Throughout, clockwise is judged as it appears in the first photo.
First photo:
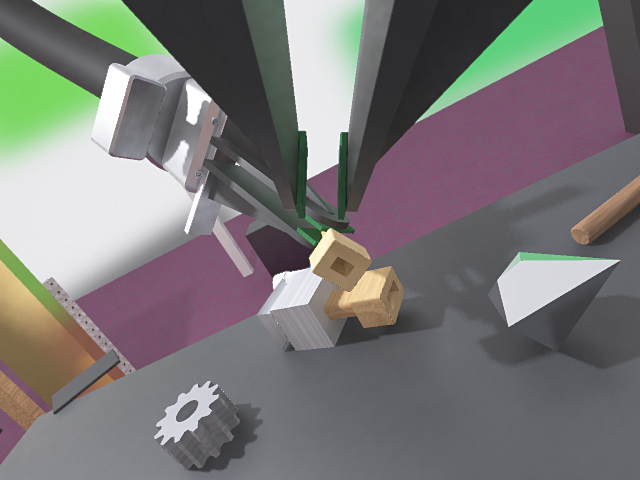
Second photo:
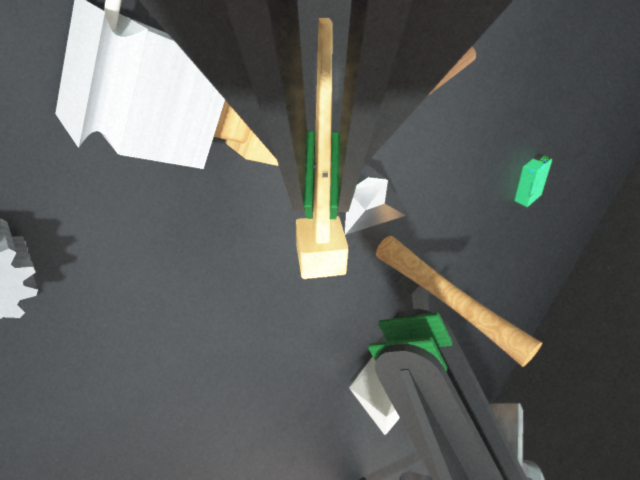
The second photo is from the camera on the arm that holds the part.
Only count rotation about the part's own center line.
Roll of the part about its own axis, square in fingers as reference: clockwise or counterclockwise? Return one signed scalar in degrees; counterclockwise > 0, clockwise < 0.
-10.3
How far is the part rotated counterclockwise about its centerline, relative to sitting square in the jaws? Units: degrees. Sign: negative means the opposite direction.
-10.3
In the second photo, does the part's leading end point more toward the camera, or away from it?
Away
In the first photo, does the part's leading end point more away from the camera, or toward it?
Toward
